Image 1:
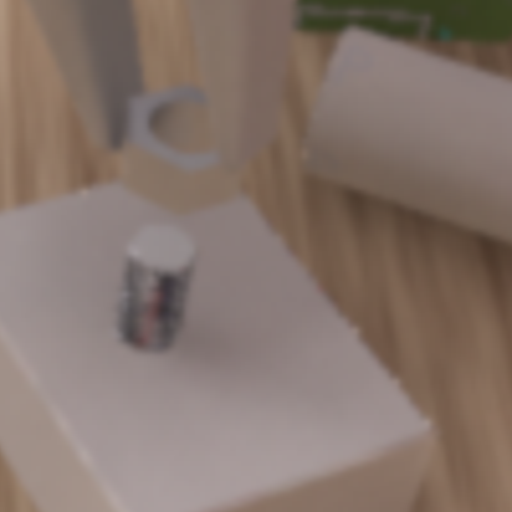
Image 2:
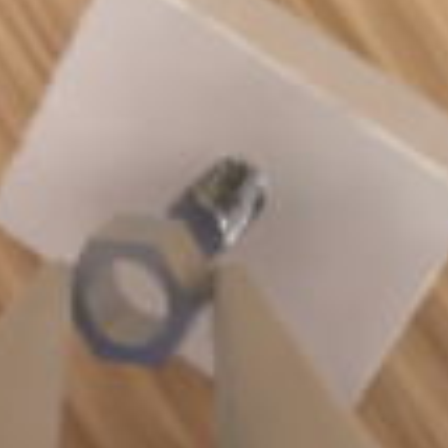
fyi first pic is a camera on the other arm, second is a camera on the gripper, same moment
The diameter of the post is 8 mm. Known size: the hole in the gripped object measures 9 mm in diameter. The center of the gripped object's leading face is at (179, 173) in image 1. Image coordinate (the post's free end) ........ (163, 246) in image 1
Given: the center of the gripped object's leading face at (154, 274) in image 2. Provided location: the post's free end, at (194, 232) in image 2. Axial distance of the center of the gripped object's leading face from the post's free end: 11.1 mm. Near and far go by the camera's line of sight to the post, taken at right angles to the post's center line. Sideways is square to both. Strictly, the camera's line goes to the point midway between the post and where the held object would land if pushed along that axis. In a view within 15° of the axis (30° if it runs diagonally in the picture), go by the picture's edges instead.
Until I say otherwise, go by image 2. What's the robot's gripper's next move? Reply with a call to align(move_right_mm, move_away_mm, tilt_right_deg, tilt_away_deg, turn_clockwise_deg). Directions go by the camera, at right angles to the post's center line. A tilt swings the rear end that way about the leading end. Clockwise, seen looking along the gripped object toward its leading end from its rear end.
align(-0.1, -0.1, 0, 0, 0)
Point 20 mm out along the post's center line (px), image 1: (191, 112)
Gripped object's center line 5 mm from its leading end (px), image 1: (186, 139)
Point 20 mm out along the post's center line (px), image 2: (116, 310)
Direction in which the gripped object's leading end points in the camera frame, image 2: [0.34, -0.18, 0.92]
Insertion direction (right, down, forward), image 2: [0.34, -0.18, 0.92]
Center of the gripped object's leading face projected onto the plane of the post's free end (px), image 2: (194, 233)
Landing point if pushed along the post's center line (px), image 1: (164, 245)
